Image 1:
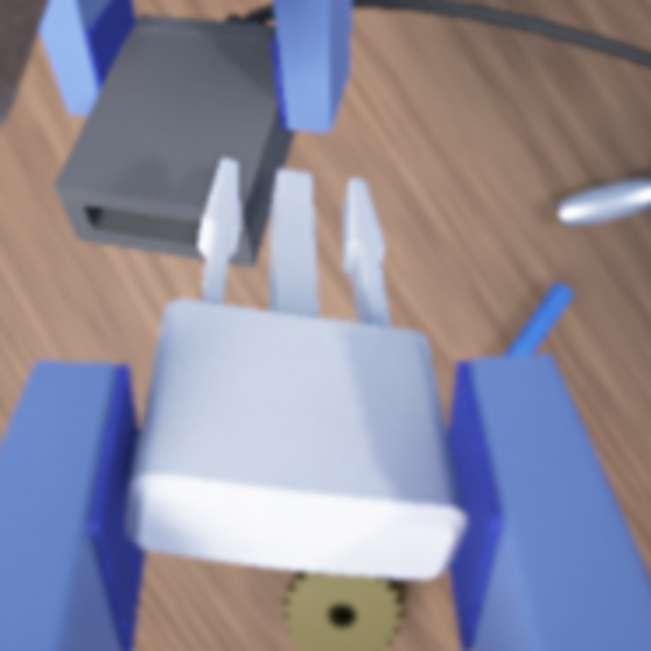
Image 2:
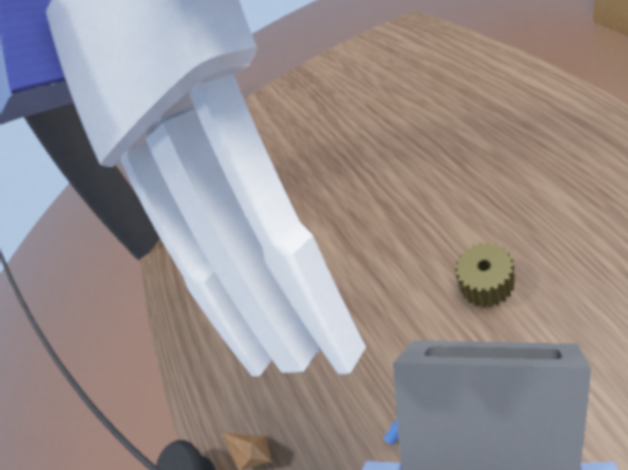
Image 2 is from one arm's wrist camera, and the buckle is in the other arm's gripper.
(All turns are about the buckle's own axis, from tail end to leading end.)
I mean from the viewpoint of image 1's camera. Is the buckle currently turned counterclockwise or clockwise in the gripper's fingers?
Clockwise
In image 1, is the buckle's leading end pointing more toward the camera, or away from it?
Away
